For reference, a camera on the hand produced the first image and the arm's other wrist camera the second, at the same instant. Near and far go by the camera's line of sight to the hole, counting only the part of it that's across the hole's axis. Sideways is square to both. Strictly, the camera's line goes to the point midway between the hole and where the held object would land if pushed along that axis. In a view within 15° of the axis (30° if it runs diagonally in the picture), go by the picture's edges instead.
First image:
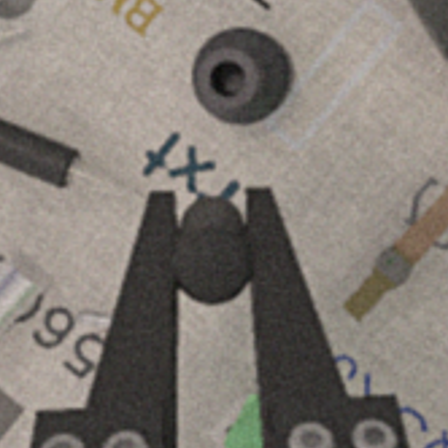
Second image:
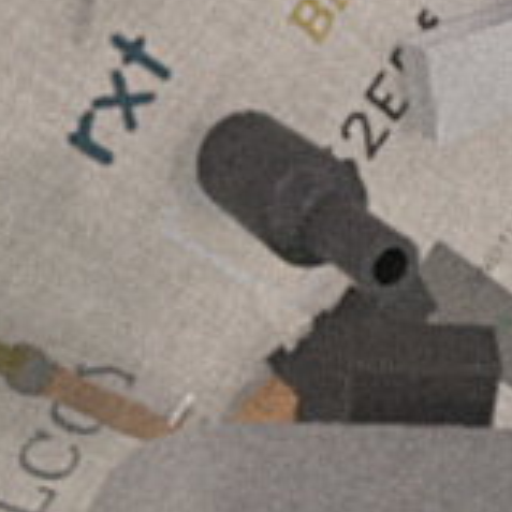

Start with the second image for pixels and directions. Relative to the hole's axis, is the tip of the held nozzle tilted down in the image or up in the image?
Up
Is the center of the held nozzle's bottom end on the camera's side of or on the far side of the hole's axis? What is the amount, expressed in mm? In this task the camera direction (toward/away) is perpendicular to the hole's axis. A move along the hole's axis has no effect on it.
Camera's side, 24 mm
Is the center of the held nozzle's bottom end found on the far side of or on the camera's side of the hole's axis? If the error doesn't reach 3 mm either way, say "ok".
Camera's side
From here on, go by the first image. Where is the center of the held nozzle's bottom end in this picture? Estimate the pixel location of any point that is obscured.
(211, 208)
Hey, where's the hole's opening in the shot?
(227, 78)
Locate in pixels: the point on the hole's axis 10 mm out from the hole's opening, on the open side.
(222, 79)
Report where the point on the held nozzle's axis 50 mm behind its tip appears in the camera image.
(212, 252)
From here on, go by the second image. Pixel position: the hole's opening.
(390, 266)
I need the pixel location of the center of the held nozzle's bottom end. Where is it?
(256, 282)
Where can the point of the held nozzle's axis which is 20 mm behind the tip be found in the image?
(305, 340)
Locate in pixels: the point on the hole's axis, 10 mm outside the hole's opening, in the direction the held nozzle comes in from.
(417, 285)
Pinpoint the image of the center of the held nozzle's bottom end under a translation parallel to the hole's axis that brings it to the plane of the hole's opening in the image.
(252, 279)
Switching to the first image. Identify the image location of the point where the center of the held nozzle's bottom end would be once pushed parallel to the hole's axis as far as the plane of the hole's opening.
(212, 207)
